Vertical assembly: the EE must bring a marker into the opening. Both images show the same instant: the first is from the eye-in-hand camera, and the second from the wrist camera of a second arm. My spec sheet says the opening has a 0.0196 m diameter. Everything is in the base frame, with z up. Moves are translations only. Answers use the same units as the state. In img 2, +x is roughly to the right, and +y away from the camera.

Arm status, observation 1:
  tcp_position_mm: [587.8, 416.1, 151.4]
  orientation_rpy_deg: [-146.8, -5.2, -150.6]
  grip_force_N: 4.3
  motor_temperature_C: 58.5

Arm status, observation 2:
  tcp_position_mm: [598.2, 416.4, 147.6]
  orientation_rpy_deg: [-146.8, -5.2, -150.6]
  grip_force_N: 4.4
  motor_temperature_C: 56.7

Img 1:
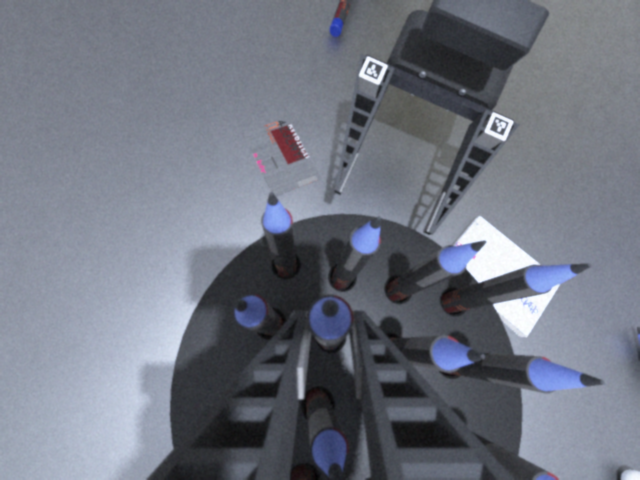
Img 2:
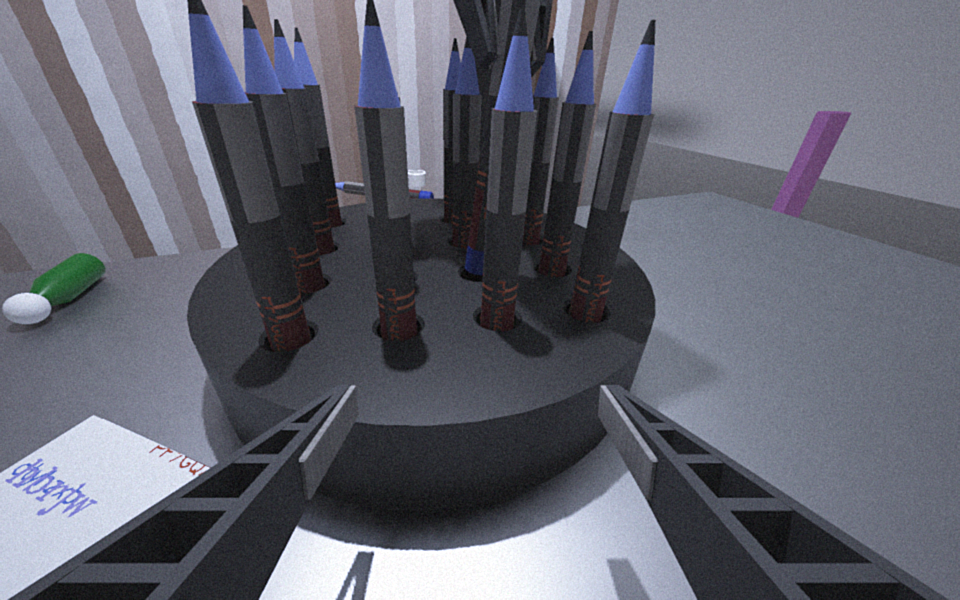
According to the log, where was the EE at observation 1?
[587.8, 416.1, 151.4]
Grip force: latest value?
4.4 N
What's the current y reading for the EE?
416.4
